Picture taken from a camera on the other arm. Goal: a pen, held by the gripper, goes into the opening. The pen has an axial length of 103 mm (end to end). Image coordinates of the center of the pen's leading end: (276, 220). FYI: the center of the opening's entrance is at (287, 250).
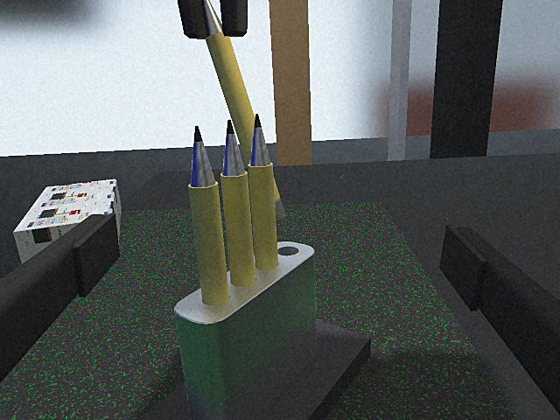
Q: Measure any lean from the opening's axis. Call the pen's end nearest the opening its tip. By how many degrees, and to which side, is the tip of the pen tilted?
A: 14° to the right

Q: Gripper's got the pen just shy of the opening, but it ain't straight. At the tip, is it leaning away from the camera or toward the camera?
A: Toward

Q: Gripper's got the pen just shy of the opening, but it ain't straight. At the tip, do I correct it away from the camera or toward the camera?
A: Away

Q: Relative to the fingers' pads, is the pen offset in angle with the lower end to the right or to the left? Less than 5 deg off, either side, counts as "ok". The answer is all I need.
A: right

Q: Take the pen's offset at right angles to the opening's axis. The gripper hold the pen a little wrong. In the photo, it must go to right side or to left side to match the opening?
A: Right side

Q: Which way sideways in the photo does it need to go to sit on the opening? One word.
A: right

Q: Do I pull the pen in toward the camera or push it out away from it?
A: Pull it in toward the camera, 5 mm.
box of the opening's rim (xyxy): [276, 246, 298, 255]
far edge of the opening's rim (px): (287, 246)
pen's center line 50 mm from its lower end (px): (241, 114)
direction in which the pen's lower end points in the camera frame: [0.29, 0.92, 0.24]
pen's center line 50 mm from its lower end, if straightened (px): (269, 109)
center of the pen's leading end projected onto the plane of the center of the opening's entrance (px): (277, 246)
